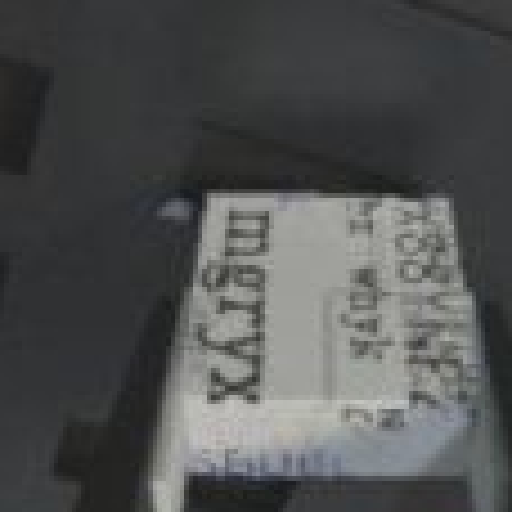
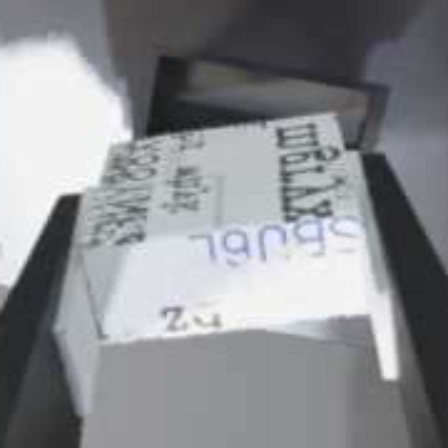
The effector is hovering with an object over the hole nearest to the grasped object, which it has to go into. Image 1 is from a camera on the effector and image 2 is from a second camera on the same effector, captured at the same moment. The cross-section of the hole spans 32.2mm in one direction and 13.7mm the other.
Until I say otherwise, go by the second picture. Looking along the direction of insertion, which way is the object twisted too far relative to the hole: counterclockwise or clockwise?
counterclockwise
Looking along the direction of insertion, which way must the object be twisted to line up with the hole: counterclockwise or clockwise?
clockwise
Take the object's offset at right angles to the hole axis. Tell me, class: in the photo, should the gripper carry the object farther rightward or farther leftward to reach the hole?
It should carry it farther rightward.
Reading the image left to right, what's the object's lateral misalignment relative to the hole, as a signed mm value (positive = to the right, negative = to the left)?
-4.4 mm
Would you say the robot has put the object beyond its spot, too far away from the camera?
Yes
